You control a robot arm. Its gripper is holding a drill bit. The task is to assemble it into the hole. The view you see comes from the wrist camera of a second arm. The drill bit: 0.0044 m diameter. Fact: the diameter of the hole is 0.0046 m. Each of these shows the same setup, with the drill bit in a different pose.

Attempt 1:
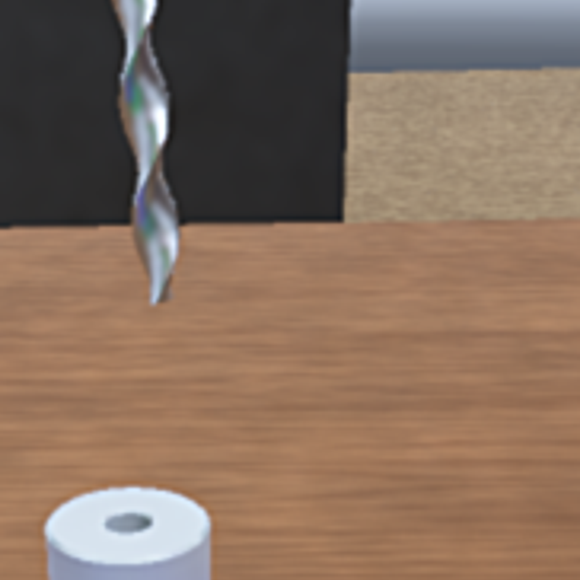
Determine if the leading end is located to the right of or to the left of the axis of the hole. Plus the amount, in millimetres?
4 mm right

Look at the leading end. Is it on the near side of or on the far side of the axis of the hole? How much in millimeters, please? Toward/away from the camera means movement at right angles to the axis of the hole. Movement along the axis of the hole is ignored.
3 mm to the far side
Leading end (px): (161, 299)
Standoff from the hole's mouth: 22 mm

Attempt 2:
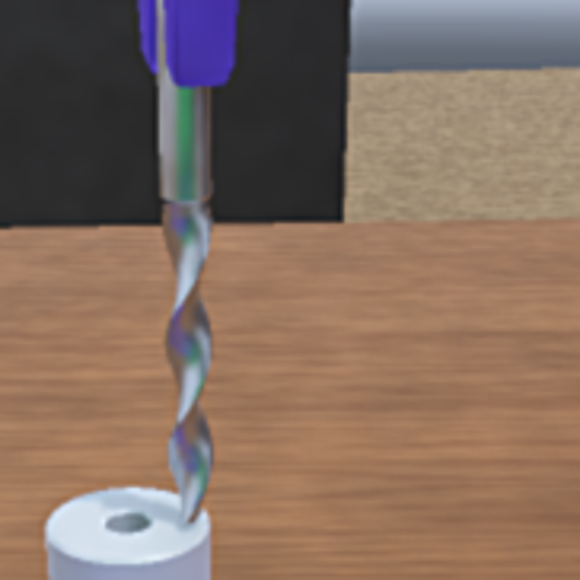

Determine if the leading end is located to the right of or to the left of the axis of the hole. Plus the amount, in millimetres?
6 mm right

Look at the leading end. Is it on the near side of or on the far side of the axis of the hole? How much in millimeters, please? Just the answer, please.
1 mm to the near side
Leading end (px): (191, 514)
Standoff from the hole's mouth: 1 mm

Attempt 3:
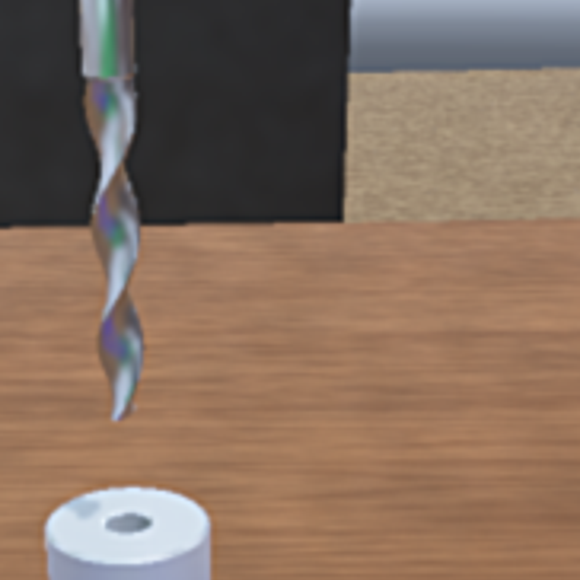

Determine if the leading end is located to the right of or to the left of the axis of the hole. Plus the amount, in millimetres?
0 mm

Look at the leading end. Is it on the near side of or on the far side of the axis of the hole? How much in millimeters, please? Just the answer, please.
0 mm
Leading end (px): (123, 411)
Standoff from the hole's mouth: 12 mm

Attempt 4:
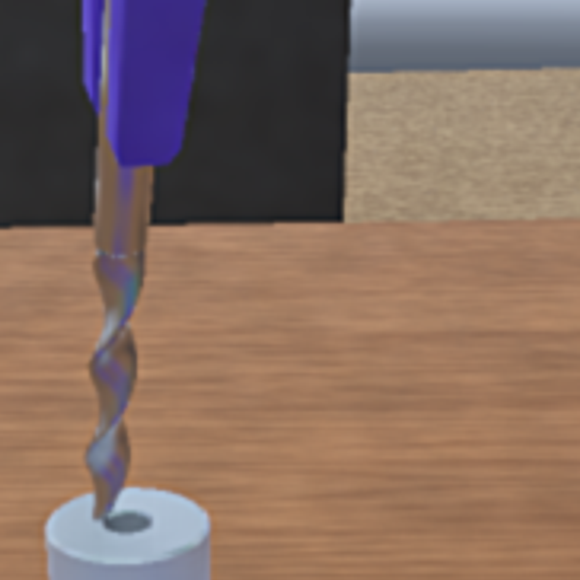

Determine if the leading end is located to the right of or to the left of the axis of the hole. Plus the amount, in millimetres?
2 mm left

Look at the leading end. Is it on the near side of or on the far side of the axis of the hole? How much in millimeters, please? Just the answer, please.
0 mm
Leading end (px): (103, 506)
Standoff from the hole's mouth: 2 mm

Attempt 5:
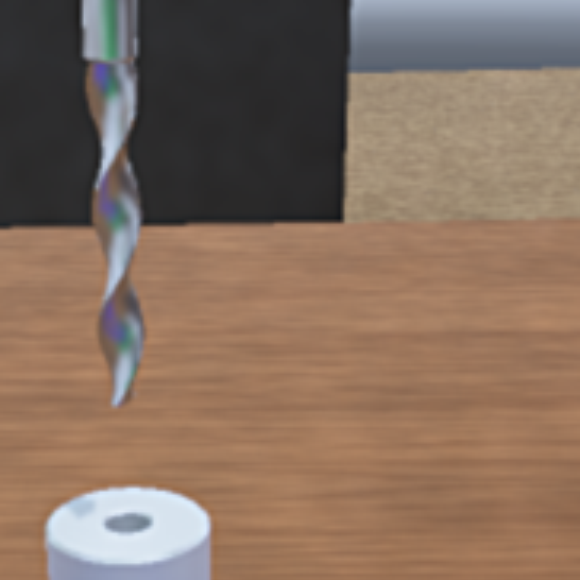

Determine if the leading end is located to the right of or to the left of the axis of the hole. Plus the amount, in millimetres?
0 mm

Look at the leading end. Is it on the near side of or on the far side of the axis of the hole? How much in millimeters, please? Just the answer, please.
0 mm
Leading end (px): (123, 397)
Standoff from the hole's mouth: 13 mm

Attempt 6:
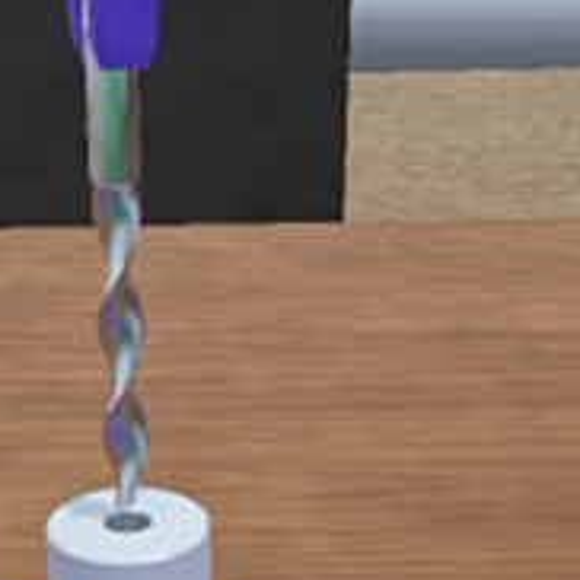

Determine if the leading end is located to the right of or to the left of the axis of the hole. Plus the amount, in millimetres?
0 mm

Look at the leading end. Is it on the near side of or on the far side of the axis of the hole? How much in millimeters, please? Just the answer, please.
0 mm
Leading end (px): (127, 499)
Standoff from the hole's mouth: 2 mm

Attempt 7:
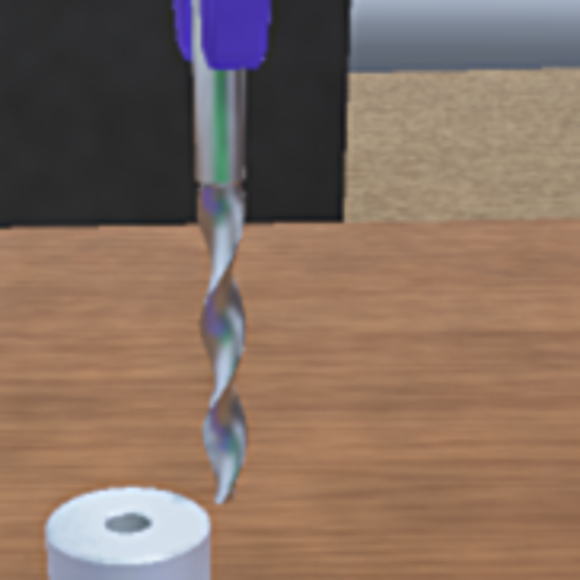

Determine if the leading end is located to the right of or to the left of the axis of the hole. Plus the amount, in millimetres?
10 mm right

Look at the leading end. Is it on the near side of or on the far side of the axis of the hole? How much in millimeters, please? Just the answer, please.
3 mm to the far side
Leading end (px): (225, 494)
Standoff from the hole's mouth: 1 mm

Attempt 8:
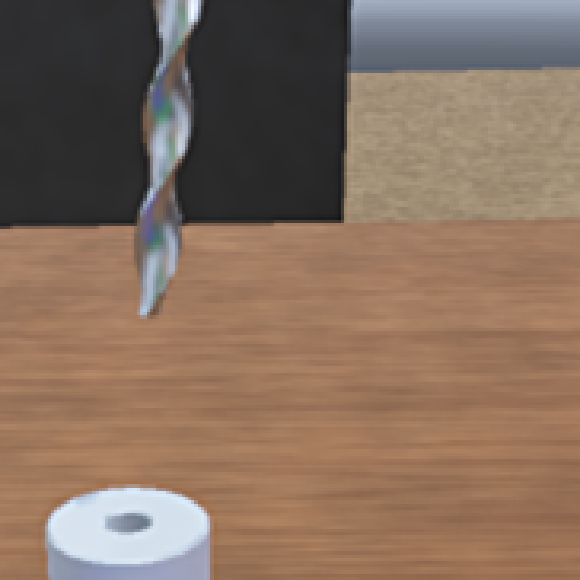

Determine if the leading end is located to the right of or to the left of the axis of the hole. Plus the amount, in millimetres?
3 mm right

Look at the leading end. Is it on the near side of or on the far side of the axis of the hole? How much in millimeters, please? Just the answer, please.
1 mm to the far side
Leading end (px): (151, 312)
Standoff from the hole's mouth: 21 mm
